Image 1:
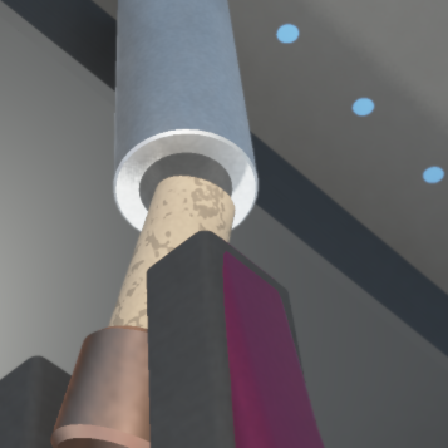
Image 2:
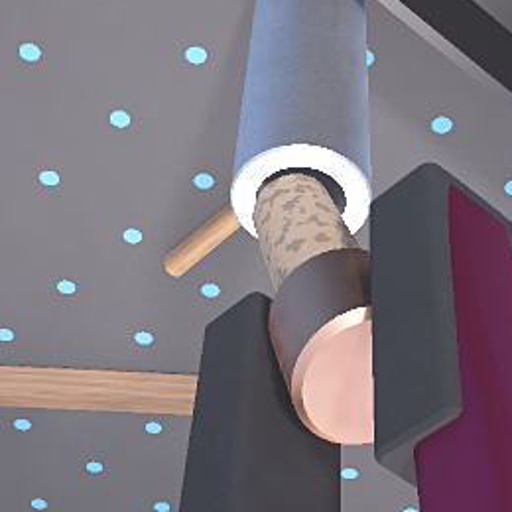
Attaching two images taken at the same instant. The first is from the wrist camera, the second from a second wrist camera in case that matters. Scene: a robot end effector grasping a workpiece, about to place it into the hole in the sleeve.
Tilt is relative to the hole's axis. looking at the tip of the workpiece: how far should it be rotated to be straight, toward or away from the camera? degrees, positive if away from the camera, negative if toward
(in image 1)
+14°
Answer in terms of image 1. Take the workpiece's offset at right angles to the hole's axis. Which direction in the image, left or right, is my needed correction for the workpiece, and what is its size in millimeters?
Left, 1 mm
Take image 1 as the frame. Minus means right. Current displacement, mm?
-1 mm
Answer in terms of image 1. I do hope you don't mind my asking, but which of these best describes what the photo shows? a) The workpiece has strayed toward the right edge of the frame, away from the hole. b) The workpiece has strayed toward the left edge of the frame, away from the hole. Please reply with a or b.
a
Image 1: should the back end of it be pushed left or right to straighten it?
right
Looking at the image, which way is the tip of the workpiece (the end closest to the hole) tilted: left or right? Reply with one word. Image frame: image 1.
right
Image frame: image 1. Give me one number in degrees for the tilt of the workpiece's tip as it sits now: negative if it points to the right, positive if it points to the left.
-17°
